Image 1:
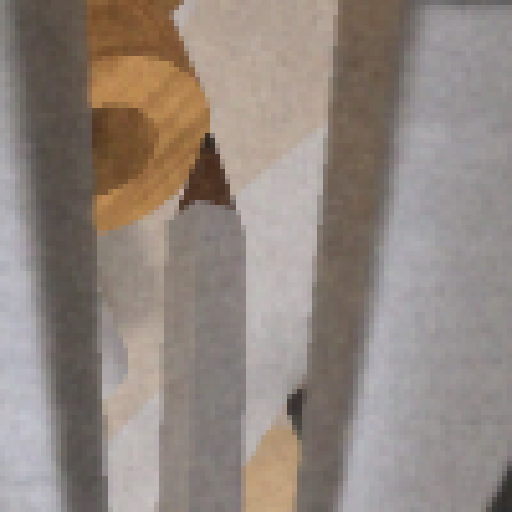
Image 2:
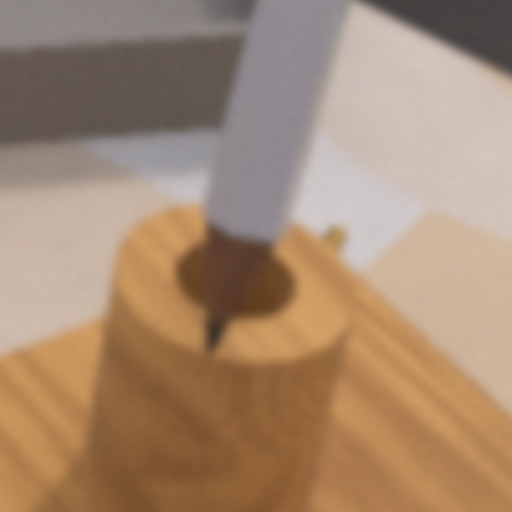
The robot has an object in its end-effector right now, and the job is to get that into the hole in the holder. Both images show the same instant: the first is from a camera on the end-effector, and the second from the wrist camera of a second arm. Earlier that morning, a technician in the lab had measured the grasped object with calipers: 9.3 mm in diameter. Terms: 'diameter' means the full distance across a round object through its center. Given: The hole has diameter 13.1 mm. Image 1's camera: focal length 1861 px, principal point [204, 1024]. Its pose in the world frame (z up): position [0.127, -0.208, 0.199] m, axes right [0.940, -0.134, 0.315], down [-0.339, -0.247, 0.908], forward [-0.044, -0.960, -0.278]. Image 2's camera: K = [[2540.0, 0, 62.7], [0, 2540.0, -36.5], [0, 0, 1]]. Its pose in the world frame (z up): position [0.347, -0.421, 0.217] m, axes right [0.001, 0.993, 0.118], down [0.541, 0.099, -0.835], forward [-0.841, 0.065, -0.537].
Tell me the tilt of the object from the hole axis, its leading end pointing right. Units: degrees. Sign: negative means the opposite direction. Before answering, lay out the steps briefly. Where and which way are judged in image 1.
Leading end at [208, 136]
50 mm back along its center line: [200, 500]
If it were straight, that would be at [357, 500]
The difference has a component of 144.7 px left
At about 9.62 px/mm, that's 144.7 / 9.62 = 15.0 mm
Its tail end leans asin(15.0 / 50) = 17° that way, so its leading end points right
Final answer: 17

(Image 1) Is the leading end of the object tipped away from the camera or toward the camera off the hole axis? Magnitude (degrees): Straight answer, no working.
Away, 9°

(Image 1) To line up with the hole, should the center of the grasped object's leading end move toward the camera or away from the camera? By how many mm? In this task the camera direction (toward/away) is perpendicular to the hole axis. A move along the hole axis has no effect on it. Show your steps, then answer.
Image 1: leading end at [208, 136], hole at [102, 151]
Image 2: leading end at [209, 351], hole at [235, 278]
Let g be the gap along the axis, d the offset away from image 1's camera, and s the offset to the right in image 1
s ≈ 11.7 mm
In image 1 it looks 3.1 mm out along the axis: 0.76 g + 0.65 d - 0.02 s = 3.1
In image 2 it looks -1.1 mm across the axis (right is positive): -0.96 d + 0.29 s = -1.1
Solving: g = 0.4 mm, d = 4.7 mm
Final answer: Toward, 4.7 mm
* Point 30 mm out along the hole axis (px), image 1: [185, 367]
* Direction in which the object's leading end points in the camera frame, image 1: [0.02, -0.93, 0.37]
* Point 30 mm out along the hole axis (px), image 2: [282, 45]
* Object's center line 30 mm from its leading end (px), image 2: [285, 73]
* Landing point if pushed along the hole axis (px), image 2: [209, 353]
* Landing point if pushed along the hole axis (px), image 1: [208, 134]
